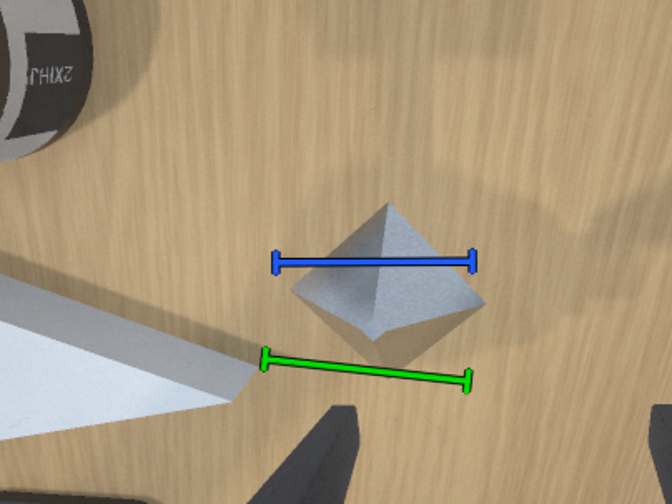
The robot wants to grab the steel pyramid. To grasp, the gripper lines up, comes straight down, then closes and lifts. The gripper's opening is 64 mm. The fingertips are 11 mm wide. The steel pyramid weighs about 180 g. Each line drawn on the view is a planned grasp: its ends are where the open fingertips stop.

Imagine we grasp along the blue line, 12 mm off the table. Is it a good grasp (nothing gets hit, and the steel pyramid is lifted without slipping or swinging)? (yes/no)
no
